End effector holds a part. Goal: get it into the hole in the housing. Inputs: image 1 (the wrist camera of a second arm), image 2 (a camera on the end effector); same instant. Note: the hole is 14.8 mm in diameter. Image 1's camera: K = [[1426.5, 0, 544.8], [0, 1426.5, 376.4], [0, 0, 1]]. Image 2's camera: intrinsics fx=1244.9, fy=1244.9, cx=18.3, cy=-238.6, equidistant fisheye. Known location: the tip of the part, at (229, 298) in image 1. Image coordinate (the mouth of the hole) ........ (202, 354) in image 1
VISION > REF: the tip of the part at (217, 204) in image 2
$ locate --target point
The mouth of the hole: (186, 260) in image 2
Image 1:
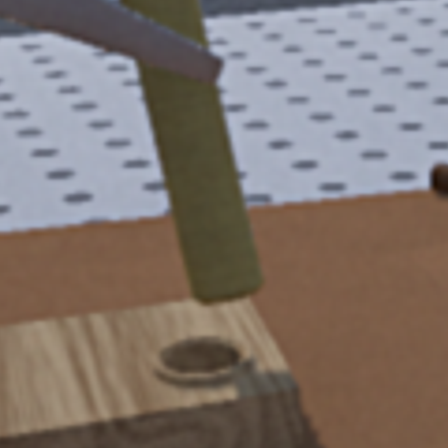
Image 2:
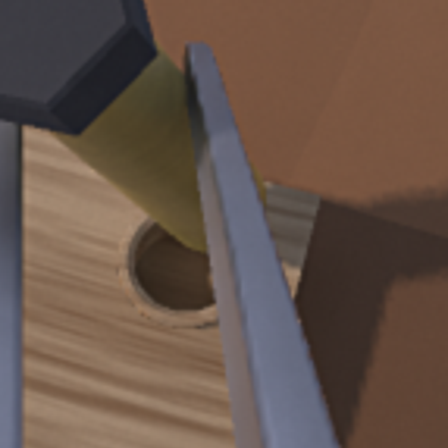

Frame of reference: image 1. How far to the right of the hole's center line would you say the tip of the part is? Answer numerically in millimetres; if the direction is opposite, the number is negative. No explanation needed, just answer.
6.1

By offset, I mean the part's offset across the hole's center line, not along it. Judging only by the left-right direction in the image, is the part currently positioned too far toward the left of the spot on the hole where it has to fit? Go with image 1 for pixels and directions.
No

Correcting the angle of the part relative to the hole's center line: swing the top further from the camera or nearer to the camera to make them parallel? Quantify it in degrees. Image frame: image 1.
16 degrees nearer

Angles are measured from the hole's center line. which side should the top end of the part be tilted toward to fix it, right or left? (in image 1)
right

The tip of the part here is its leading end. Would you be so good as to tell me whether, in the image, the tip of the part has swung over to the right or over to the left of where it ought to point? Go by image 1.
It has swung 8° over to the right.
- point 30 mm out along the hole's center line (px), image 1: (188, 208)
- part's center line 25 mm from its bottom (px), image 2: (166, 152)
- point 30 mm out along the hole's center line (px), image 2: (200, 205)
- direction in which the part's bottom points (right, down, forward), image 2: [0.37, 0.55, 0.75]
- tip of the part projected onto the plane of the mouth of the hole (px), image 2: (211, 225)
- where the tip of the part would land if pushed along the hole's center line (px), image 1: (234, 354)
